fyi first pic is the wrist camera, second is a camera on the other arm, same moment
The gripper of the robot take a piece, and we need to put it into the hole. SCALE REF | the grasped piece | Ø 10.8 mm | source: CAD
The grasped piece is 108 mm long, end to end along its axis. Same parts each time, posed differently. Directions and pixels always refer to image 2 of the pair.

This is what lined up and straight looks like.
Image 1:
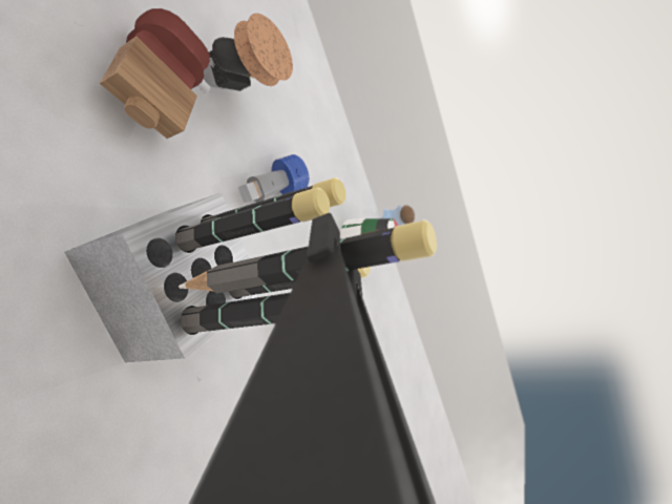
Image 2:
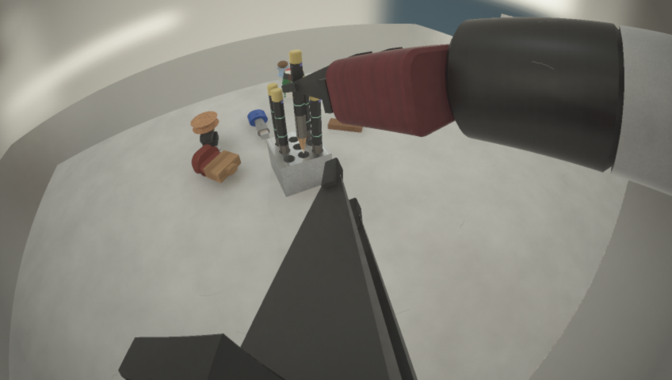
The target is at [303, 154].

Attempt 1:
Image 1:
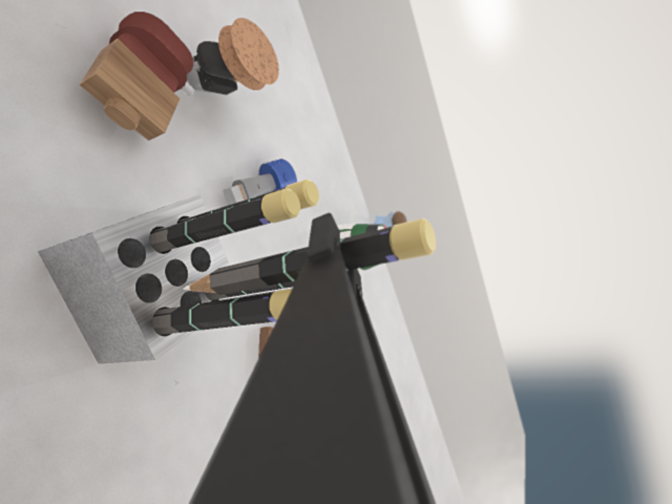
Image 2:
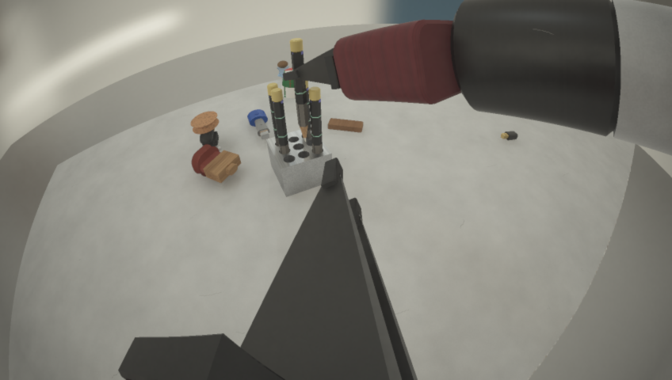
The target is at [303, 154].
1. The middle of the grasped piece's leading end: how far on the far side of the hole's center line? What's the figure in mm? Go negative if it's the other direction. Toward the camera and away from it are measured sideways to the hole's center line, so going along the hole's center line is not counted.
8.2

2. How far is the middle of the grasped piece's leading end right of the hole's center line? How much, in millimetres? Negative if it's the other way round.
3.0

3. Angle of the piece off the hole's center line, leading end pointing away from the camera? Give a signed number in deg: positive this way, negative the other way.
2

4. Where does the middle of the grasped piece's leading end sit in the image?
[305, 141]

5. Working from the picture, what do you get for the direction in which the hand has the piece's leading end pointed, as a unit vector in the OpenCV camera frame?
[0.00, 0.69, 0.73]

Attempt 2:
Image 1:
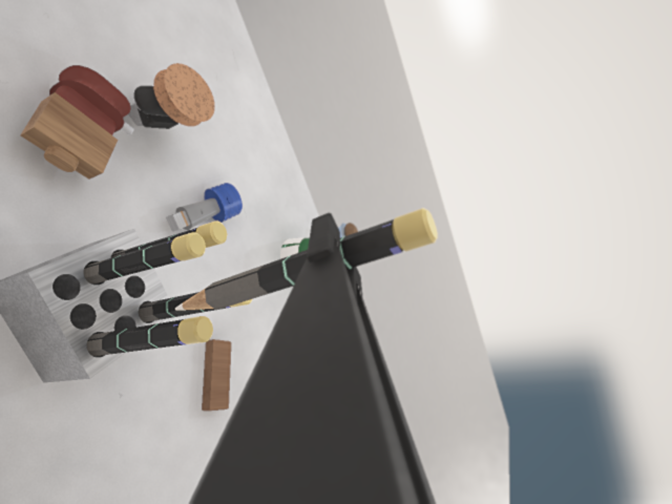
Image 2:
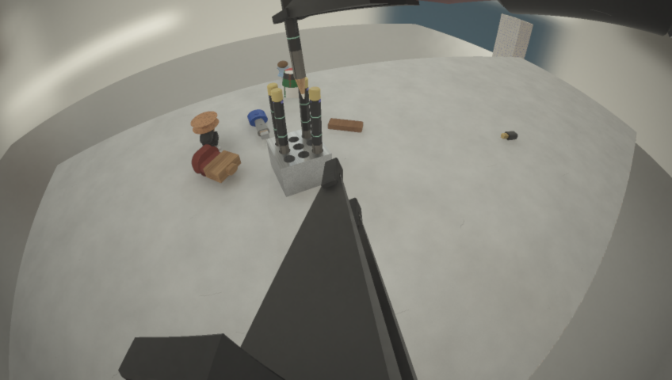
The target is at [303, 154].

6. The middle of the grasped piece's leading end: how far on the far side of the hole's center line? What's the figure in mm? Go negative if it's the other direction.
-1.6

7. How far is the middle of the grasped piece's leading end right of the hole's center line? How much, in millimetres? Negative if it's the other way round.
4.6

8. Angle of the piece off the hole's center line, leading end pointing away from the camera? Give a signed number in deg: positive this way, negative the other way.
-2

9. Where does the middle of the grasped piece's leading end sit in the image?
[303, 98]

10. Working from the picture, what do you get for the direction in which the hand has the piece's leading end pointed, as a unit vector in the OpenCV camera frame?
[0.08, 0.72, 0.69]
